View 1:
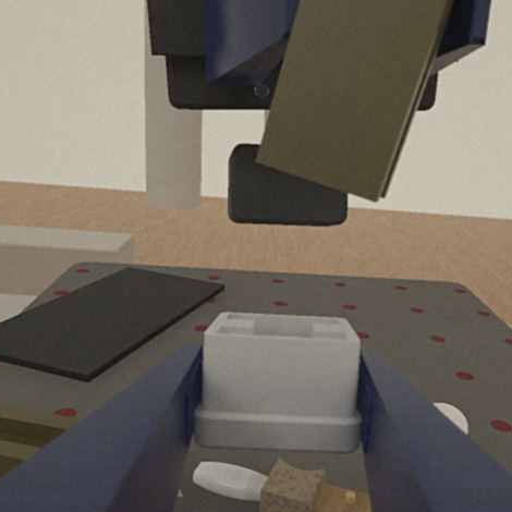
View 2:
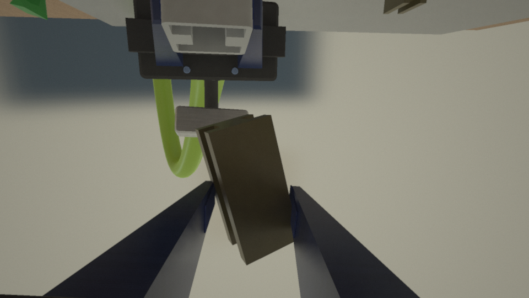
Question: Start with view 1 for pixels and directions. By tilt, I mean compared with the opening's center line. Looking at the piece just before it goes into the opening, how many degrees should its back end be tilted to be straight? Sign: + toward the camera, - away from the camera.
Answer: -10°
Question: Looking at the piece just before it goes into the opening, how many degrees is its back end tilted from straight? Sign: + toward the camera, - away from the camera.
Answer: +10°
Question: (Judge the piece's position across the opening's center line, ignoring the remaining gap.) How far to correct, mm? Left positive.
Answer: 8.1 mm
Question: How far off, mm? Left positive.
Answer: -8.1 mm
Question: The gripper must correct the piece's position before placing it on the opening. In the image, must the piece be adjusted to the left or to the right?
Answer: To the left
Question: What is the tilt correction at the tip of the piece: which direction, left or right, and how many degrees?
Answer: Right, 14°
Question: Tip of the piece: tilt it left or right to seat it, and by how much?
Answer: Right by 14°
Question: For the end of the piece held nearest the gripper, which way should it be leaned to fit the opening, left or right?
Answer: left
